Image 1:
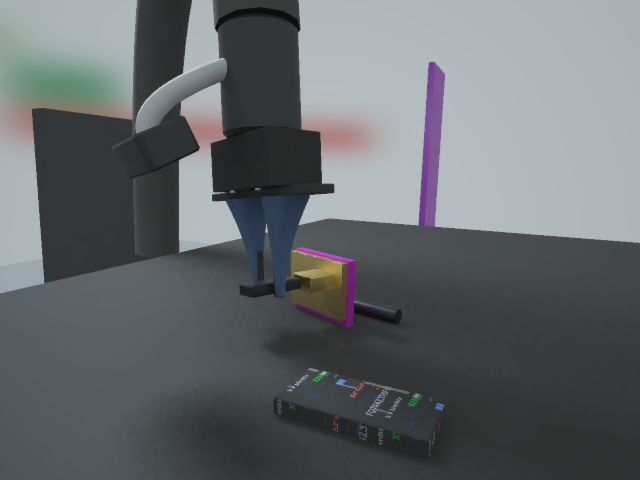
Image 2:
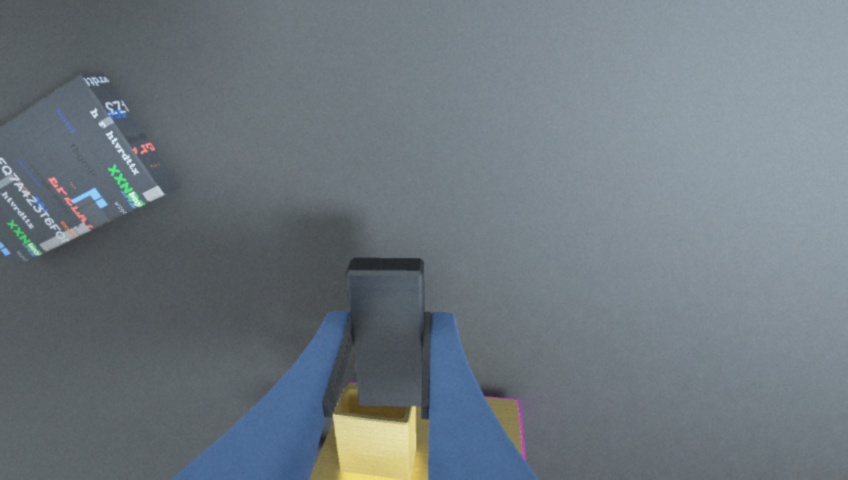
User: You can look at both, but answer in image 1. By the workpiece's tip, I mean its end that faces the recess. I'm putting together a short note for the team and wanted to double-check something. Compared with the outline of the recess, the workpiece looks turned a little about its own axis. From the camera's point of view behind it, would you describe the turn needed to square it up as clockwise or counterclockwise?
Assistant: Clockwise
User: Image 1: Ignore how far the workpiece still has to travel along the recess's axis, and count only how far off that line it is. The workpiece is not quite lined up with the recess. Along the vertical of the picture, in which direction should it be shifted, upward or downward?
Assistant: Downward
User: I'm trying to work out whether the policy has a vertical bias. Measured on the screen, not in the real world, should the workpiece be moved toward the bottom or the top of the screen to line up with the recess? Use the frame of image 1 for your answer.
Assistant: Bottom
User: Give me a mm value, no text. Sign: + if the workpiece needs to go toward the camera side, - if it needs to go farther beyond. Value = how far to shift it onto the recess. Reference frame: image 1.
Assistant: 5
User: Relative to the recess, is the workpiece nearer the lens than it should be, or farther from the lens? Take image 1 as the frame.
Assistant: Farther
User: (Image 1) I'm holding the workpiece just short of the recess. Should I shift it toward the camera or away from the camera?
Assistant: I should shift it toward the camera.
